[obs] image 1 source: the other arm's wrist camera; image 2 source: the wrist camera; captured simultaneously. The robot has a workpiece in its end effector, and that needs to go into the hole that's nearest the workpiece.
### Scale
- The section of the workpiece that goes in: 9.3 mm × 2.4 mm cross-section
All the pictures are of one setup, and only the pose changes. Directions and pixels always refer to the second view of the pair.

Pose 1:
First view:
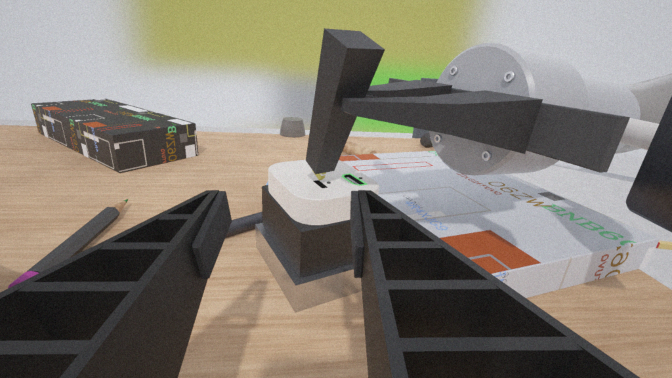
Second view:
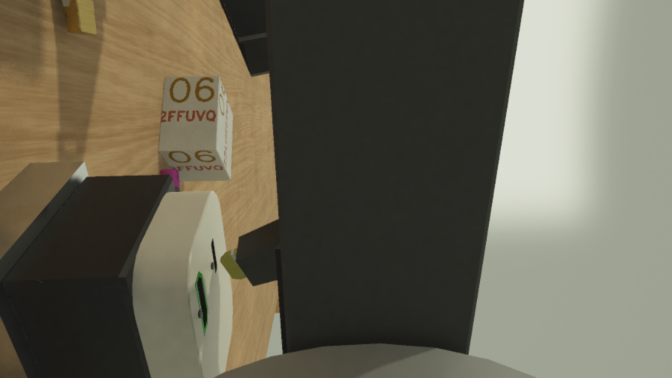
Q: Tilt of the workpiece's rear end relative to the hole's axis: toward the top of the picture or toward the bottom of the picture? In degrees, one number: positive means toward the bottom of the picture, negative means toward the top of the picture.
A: -17

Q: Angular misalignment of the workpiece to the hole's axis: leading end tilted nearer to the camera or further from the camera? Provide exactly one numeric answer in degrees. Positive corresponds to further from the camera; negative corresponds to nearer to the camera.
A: 14
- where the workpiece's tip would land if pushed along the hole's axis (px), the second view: [215, 268]

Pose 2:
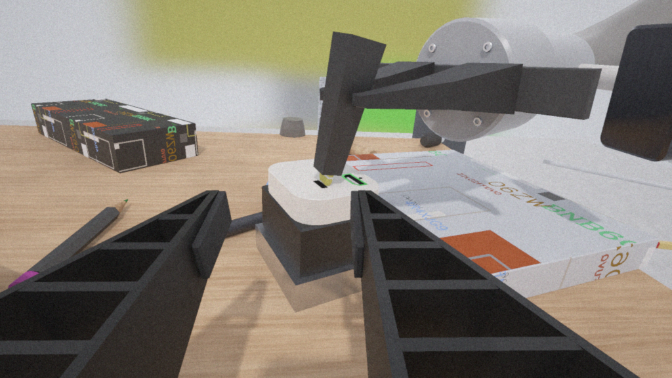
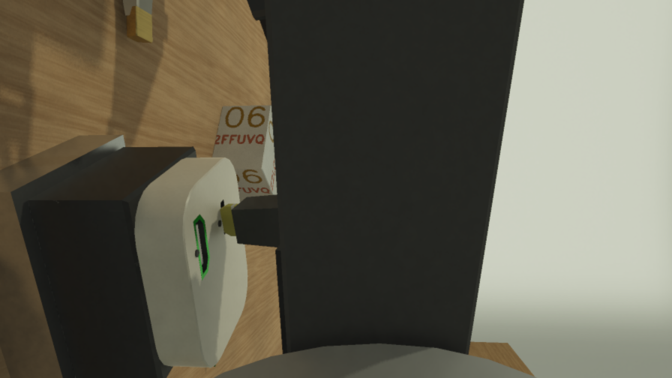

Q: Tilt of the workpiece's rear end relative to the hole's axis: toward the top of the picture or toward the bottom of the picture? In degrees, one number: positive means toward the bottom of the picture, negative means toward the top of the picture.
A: 0

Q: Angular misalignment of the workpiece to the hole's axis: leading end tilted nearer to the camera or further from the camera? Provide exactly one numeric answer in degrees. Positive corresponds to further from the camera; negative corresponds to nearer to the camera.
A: 10
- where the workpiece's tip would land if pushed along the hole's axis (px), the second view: [221, 219]

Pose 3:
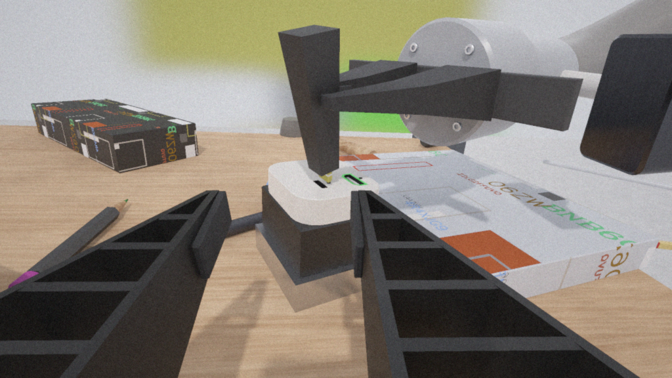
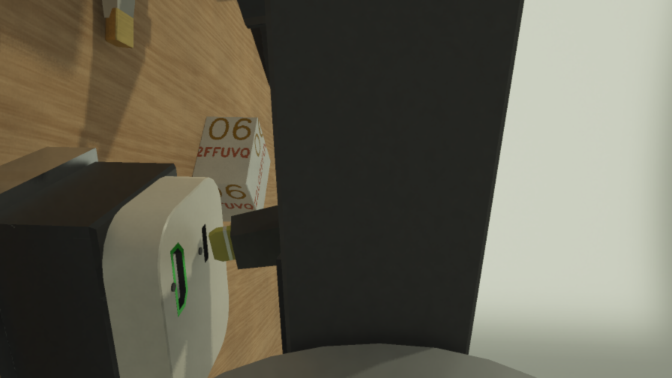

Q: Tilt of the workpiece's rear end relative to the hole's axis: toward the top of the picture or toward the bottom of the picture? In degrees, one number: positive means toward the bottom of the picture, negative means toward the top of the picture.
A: -12

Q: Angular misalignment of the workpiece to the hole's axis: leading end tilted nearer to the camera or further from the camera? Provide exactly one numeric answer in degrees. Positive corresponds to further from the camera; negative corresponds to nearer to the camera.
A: -9
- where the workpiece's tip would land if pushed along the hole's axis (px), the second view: [202, 245]
